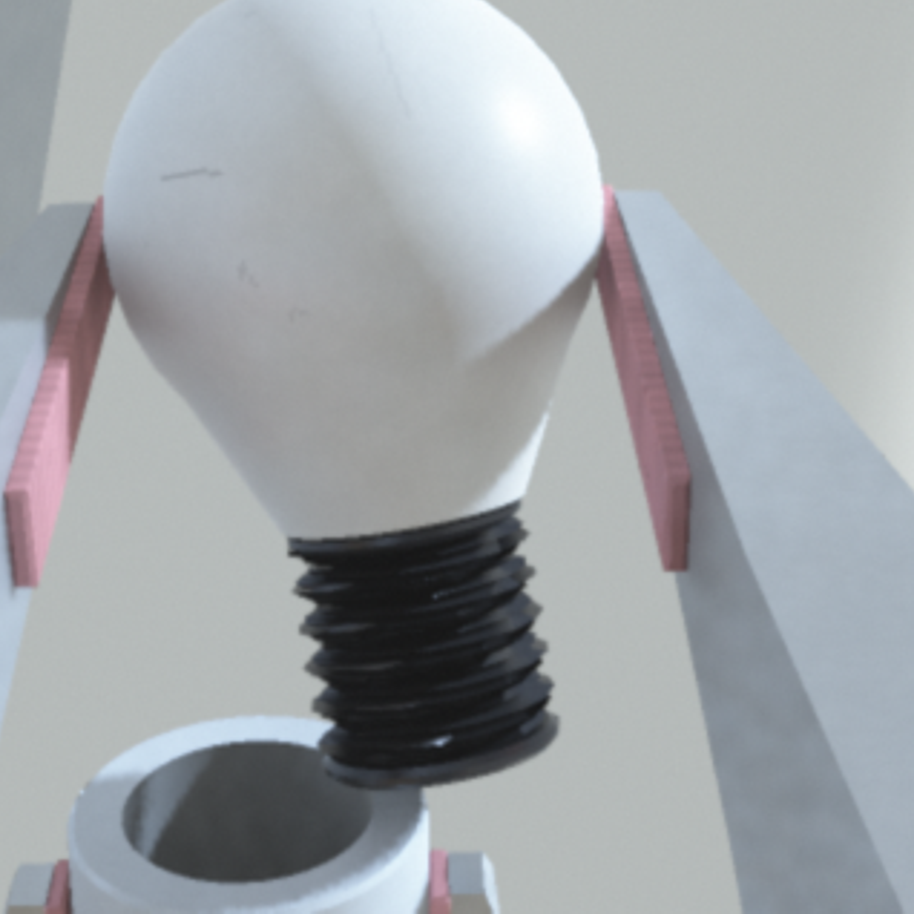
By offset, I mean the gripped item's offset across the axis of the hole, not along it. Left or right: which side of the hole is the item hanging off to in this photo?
right

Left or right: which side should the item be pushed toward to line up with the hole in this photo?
left

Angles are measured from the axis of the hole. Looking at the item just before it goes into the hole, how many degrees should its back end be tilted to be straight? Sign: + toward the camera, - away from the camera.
+17°

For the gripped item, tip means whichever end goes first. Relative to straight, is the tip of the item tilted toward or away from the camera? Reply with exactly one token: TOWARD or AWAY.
TOWARD

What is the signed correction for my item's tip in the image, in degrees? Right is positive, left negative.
-8°

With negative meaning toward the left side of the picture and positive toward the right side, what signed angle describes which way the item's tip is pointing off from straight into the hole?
+8°
